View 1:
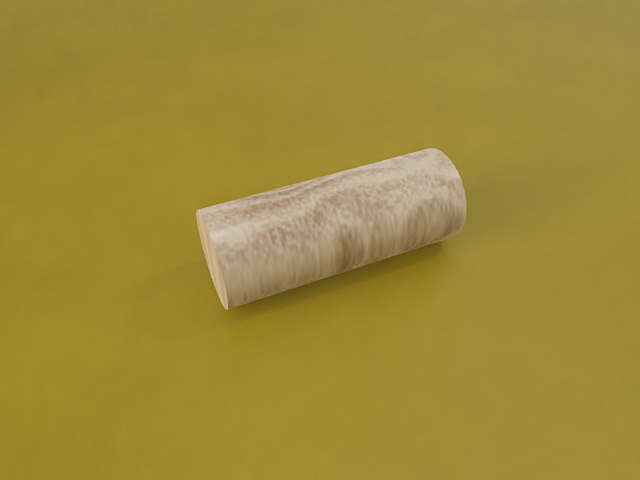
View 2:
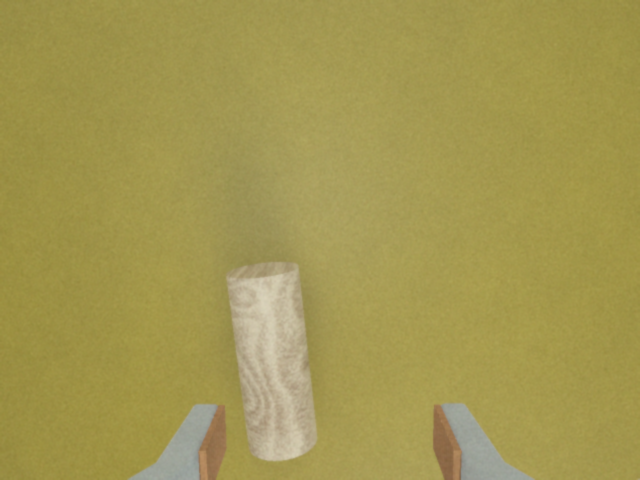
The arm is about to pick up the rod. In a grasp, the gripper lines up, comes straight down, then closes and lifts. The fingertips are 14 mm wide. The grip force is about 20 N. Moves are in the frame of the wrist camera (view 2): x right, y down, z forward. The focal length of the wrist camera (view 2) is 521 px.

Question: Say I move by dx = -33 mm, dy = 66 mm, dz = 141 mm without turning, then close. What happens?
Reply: It slips out as the fingers close.

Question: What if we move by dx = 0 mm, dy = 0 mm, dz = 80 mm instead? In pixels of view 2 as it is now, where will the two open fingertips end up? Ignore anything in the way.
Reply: [257, 363] and [394, 362]

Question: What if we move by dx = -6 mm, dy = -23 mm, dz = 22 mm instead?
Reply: [219, 337] and [400, 336]
